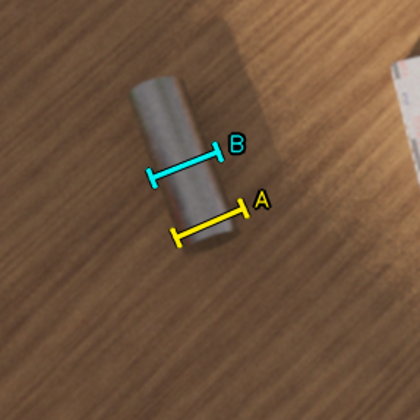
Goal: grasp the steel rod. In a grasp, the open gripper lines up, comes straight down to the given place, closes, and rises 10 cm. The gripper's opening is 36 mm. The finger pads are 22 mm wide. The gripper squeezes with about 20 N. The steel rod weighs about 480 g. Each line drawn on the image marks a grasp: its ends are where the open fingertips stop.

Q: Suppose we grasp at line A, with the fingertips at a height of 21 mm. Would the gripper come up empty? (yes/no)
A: yes
